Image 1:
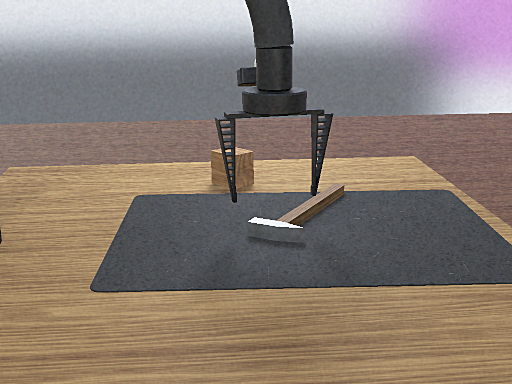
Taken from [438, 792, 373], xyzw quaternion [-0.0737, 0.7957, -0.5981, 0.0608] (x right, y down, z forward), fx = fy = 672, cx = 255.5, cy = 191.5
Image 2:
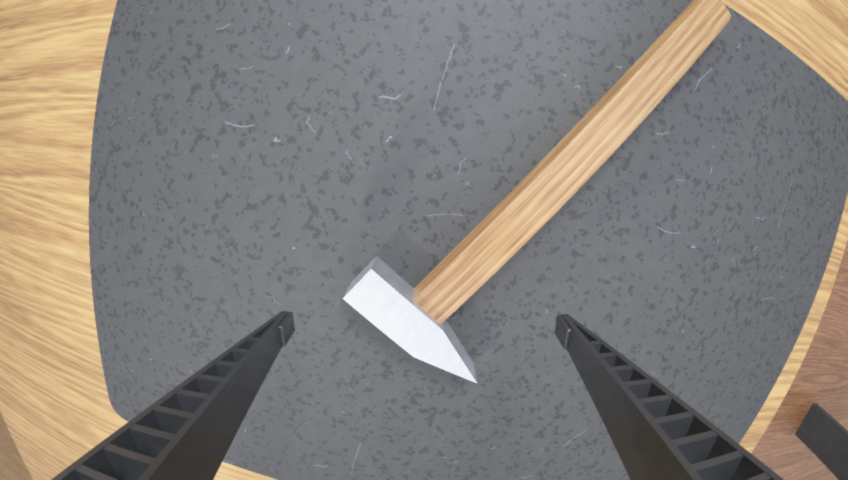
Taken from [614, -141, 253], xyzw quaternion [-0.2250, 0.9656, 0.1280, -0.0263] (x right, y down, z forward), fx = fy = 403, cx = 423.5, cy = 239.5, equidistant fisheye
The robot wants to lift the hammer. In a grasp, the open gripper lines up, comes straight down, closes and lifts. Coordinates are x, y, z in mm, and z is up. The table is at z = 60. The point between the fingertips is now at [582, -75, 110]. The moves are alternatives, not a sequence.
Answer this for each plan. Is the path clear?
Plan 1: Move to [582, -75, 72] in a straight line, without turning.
Yes
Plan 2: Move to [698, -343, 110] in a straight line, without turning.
Yes
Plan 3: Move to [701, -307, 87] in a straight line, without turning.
Yes
